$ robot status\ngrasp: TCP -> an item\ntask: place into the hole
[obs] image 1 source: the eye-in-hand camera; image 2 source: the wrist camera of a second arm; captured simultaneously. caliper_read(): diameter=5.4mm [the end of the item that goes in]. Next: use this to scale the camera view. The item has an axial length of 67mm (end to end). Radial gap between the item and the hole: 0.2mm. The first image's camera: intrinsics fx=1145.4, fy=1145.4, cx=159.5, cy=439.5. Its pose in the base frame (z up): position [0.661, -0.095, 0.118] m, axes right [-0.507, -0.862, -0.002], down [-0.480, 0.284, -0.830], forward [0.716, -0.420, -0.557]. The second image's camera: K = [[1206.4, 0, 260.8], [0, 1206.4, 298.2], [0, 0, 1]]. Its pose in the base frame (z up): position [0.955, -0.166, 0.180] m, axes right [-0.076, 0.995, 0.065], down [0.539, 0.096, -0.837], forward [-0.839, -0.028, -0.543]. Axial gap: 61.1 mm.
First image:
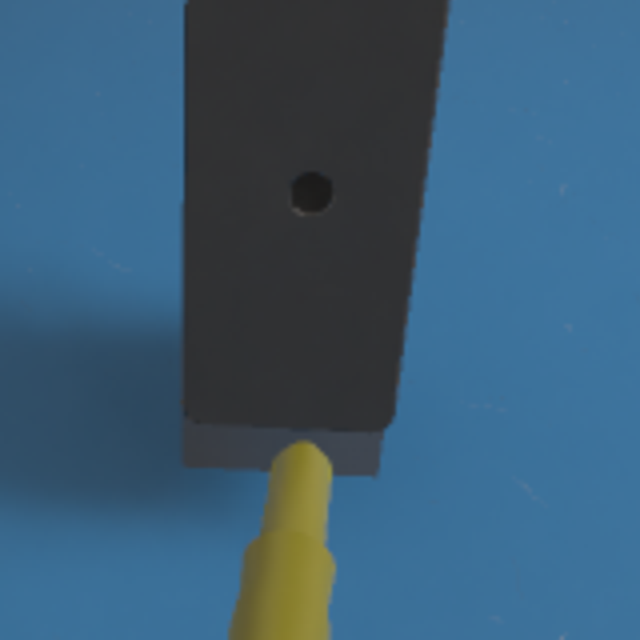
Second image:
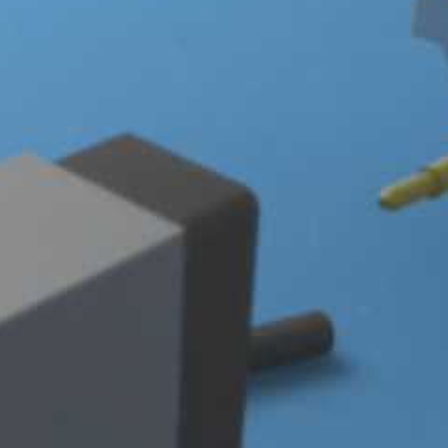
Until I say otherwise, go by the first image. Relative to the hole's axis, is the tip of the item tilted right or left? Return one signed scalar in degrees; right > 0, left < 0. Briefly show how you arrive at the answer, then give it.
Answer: Tip at x=303, y=454
20 mm back along its center line: x=283, y=602
If it were straight, that would be at x=305, y=601
The difference has a component of 22.7 px left
At about 13.14 px/mm, that's 22.7 / 13.14 = 1.7 mm
Its back end leans asin(1.7 / 20) = 5° that way, so its tip points right
=> +5
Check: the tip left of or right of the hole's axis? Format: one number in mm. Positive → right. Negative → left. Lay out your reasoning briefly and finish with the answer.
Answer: Tip at x=303, y=454, hole at x=311, y=194
Gap along the axis ≈ 61.1 mm
Pushed straight in, it lands at x=300, y=198
Its miss has a component of 11.0 px left
Scale that way ≈ 7.49 px/mm
Offset = 11.0 / 7.49 = 1.5 mm
=> -1.5
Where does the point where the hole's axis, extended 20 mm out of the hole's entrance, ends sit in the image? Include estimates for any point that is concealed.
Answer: x=313, y=257
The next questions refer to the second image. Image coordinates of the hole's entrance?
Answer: x=178, y=309
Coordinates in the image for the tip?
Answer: x=382, y=203
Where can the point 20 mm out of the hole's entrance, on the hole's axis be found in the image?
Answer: x=251, y=269
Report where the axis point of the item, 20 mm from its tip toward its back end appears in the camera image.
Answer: x=440, y=178
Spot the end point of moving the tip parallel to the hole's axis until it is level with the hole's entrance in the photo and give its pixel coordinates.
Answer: x=184, y=316
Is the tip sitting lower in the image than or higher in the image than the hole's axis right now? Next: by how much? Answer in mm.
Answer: lower, 1.4 mm
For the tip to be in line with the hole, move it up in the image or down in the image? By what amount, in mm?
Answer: up, 1.4 mm
